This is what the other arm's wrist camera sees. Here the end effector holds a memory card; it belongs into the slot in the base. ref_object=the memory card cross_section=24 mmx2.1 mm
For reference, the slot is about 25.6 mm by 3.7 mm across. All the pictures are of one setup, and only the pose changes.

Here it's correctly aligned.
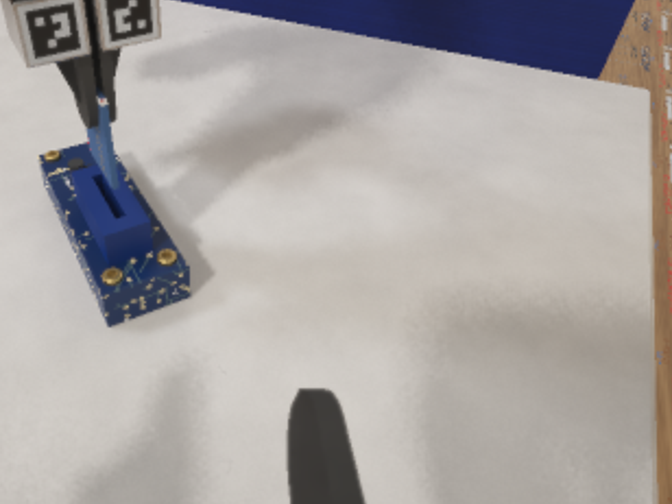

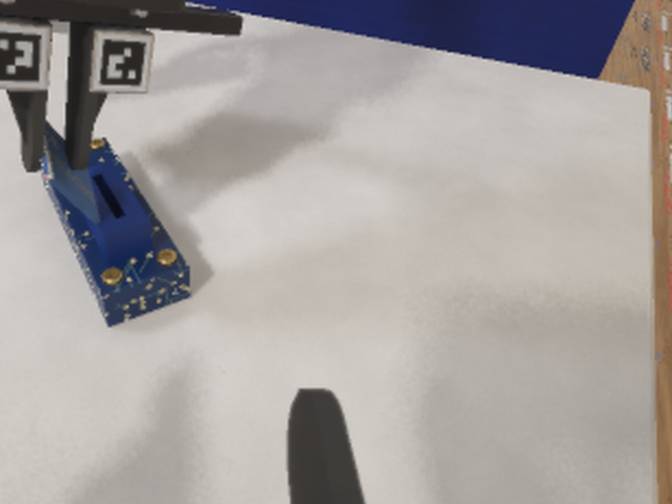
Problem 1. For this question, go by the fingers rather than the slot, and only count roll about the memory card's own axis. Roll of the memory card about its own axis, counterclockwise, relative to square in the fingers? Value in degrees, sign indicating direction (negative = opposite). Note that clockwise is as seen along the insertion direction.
-2

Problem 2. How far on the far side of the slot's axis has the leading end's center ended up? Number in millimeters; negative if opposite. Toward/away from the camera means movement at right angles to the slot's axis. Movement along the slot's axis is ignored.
-2.6

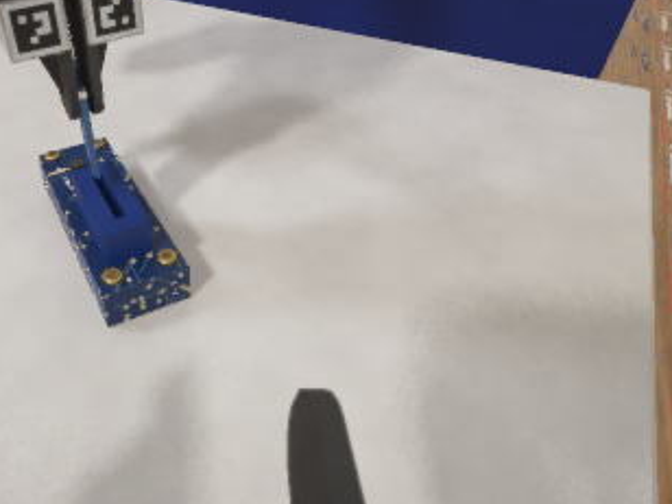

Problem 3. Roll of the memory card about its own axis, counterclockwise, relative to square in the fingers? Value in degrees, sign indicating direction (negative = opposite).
-8

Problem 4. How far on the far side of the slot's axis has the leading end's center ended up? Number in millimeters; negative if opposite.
12.8

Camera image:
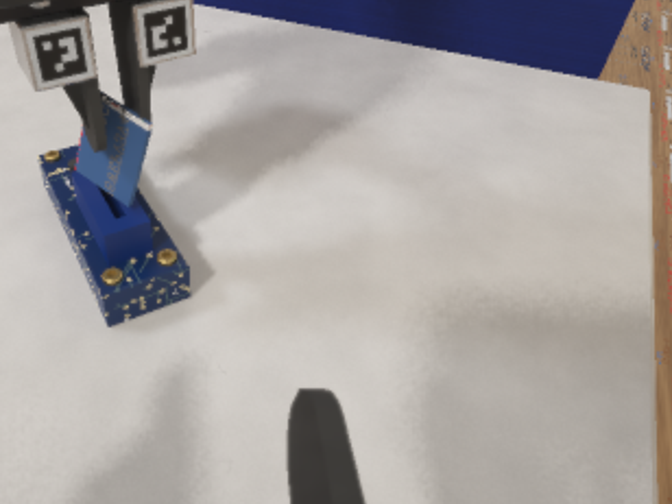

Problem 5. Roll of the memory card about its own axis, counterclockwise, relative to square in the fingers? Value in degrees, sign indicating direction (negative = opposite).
29

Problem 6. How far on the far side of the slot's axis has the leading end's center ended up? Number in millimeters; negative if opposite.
-1.6
